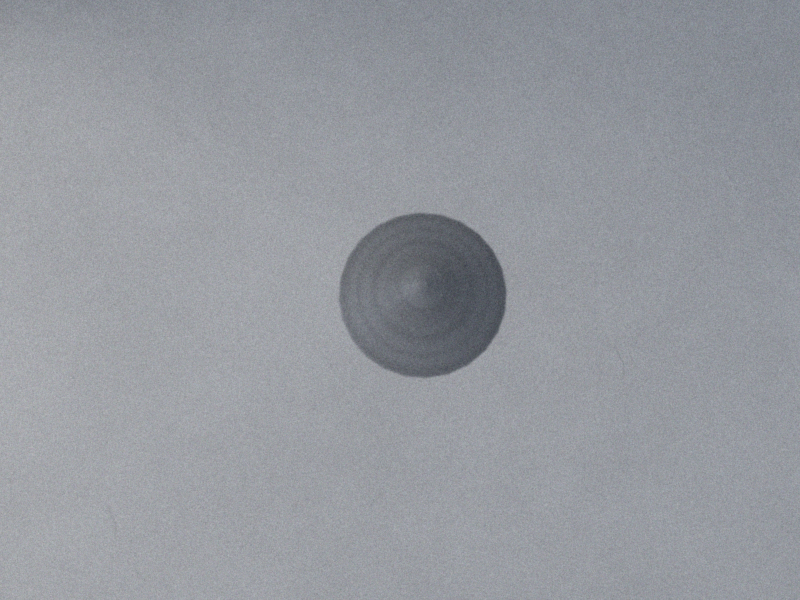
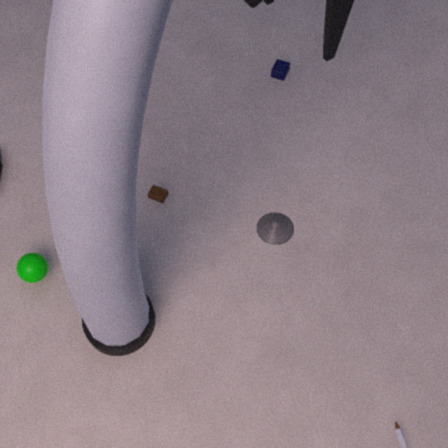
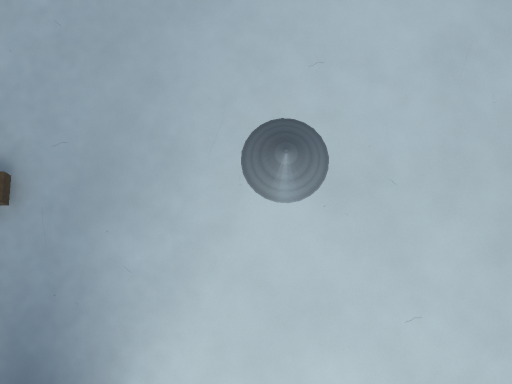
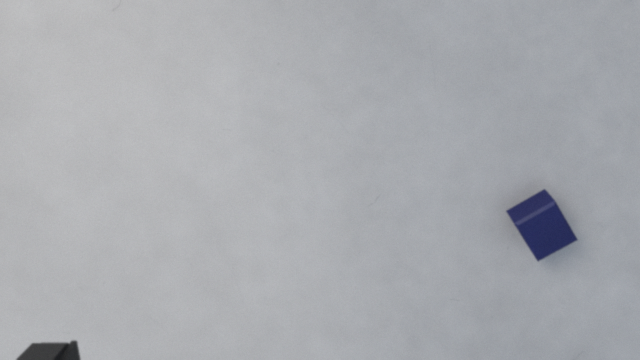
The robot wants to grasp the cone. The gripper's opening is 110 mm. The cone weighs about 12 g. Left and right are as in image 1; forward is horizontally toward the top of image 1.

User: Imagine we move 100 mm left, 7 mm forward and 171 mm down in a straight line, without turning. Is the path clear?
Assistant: Yes
